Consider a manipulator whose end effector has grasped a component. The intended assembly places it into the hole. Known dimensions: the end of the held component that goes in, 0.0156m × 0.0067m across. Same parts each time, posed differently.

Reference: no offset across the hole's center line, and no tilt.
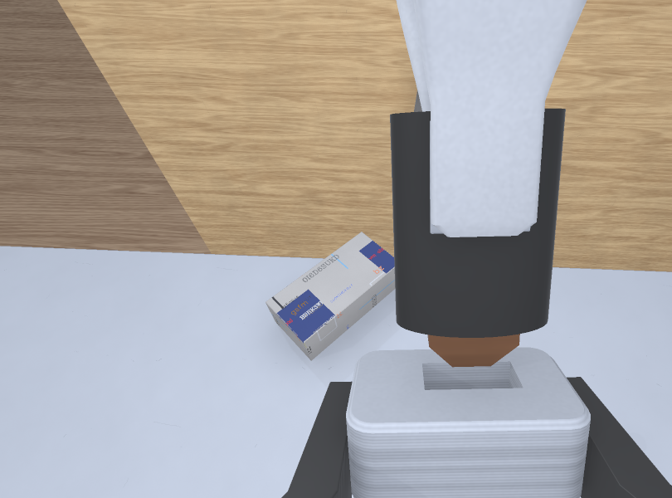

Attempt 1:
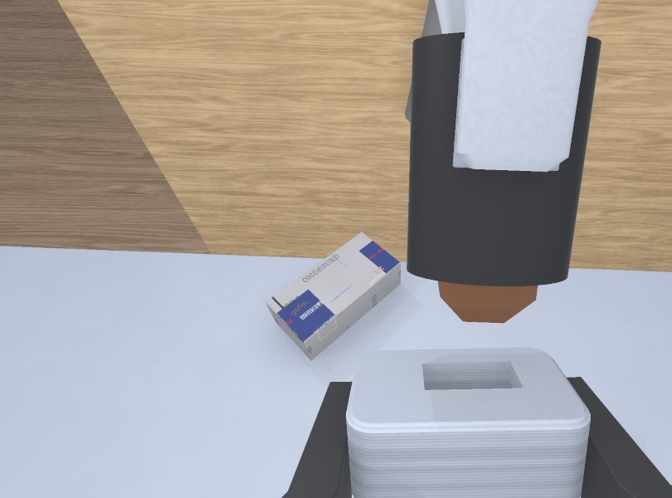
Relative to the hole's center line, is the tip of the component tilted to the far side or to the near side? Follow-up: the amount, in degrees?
0.6 deg to the near side
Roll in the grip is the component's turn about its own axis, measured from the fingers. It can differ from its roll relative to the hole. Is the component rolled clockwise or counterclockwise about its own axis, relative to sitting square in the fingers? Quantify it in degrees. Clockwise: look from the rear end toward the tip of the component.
3.7 deg clockwise
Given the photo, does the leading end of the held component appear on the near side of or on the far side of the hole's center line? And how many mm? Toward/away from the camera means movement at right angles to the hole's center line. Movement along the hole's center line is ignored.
1 mm to the near side
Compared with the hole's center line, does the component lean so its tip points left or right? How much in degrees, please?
2.6 deg left

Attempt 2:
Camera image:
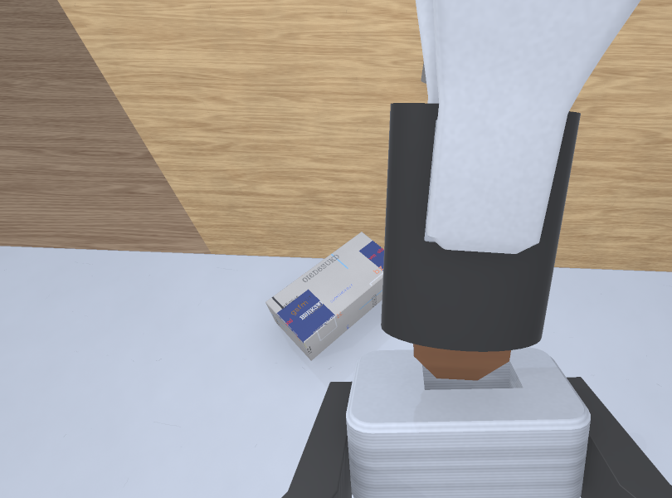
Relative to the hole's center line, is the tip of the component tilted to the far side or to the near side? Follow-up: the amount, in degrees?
0.2 deg to the far side
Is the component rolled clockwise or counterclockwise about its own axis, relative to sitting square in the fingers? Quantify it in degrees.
0.8 deg clockwise
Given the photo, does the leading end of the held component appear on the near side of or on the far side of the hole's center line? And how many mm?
5 mm to the near side
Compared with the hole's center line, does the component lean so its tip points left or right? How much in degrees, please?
4.5 deg left
